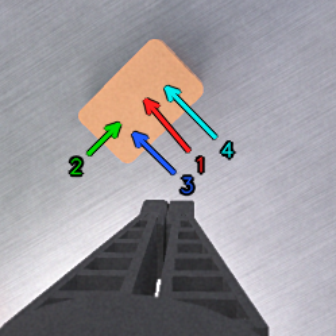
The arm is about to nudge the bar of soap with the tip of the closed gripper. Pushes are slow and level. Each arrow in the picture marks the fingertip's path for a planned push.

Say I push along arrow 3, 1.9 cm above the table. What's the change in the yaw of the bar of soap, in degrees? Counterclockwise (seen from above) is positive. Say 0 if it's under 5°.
-24
